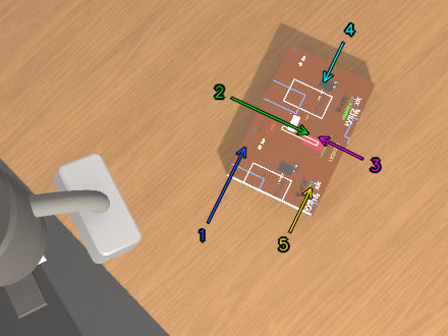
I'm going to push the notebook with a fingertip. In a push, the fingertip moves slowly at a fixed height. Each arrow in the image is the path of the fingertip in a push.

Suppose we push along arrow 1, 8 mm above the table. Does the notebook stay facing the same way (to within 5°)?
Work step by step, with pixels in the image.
The push goes from [208, 222] to [244, 148].
In the image, it goes mostly up.
The center of mass is at [301, 130].
The push's line passes left of the center of mass.
Pushing up, left of the center of mass, turns it clockwise.
Answer: No.
